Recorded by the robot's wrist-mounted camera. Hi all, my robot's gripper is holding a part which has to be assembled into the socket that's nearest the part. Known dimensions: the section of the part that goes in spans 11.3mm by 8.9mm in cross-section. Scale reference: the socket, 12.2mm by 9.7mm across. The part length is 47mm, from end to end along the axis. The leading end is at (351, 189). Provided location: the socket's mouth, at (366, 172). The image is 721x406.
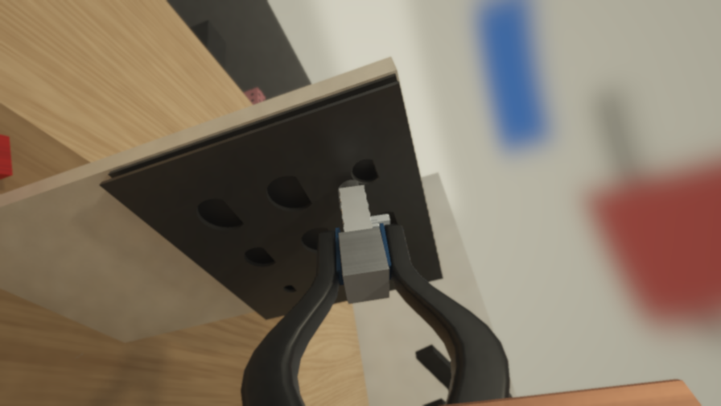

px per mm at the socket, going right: 2.4
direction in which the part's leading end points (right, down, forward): [-0.13, -0.67, 0.73]
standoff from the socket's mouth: 3 mm
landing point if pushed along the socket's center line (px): (350, 185)
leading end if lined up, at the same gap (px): (367, 176)
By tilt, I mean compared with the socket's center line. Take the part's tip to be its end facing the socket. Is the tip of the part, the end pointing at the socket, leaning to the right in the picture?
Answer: No
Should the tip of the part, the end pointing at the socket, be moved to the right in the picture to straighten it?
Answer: Yes
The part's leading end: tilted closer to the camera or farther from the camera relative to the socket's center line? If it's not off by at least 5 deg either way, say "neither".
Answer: neither
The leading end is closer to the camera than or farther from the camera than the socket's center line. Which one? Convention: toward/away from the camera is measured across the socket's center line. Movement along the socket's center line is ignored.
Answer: farther
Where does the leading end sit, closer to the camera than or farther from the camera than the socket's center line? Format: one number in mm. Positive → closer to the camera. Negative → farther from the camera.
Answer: -6
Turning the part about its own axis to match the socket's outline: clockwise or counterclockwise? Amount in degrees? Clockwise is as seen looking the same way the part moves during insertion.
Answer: counterclockwise, 14 deg
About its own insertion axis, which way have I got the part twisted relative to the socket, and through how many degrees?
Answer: Clockwise, through 14 degrees.
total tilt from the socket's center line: 3 deg
